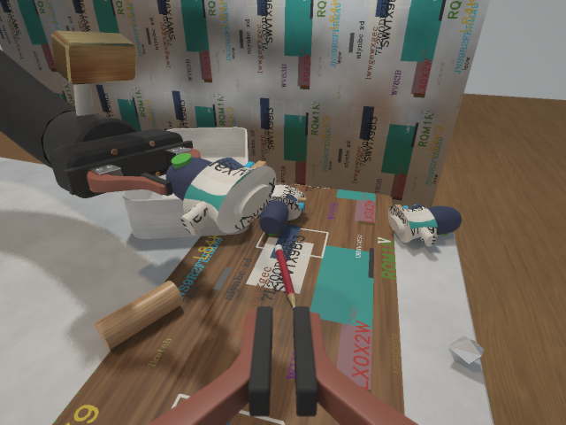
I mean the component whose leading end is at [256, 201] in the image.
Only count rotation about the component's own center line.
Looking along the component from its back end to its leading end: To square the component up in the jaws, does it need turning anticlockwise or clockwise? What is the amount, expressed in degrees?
17° anticlockwise
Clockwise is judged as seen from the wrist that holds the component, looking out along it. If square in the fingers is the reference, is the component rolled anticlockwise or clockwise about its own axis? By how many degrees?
17° clockwise
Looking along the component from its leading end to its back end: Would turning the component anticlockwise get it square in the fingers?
no
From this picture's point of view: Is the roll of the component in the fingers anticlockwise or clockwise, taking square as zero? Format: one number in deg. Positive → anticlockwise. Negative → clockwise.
+17
